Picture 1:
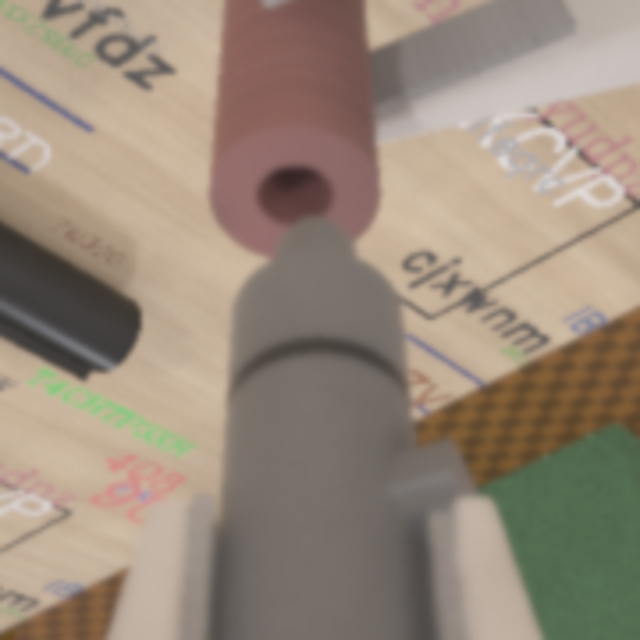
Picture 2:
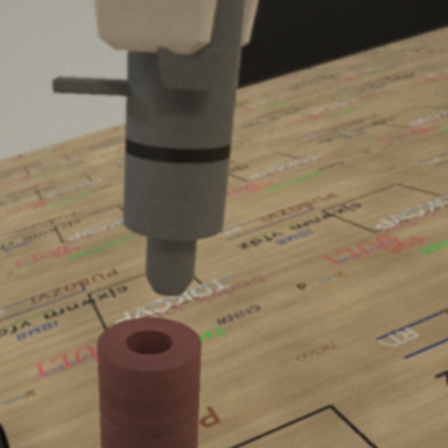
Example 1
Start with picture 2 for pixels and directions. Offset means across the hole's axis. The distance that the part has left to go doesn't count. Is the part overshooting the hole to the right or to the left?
right
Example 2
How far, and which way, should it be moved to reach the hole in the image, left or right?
2.6 mm left
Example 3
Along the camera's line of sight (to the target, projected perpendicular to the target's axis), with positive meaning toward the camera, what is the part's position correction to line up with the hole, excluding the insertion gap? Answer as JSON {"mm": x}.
{"mm": -2.8}
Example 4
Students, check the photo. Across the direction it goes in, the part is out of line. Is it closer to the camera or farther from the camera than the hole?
Closer
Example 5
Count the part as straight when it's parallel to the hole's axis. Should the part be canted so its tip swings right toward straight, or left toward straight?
Right
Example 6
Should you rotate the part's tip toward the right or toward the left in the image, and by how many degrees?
Toward the right, 3°
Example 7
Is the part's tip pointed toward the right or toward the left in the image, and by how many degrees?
Toward the left, 3°
